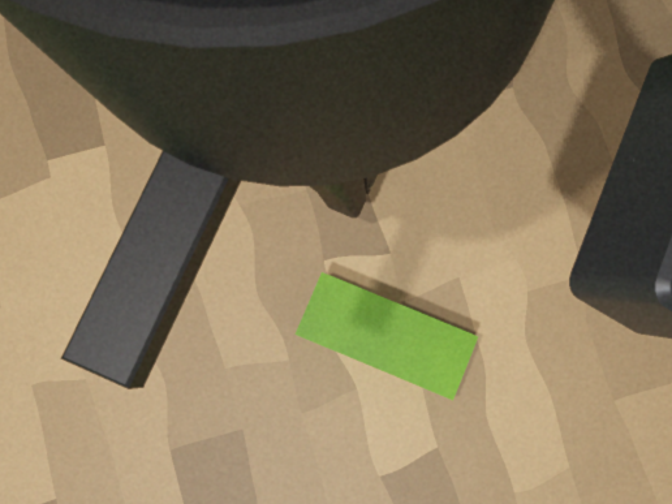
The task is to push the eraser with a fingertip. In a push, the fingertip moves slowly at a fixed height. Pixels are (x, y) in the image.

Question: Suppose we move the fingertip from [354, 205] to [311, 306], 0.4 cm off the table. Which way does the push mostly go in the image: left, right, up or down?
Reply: down

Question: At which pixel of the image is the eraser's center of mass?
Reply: [386, 336]

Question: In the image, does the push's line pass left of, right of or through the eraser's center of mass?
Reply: Left of it

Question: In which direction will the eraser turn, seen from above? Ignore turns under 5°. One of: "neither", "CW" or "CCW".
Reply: CCW
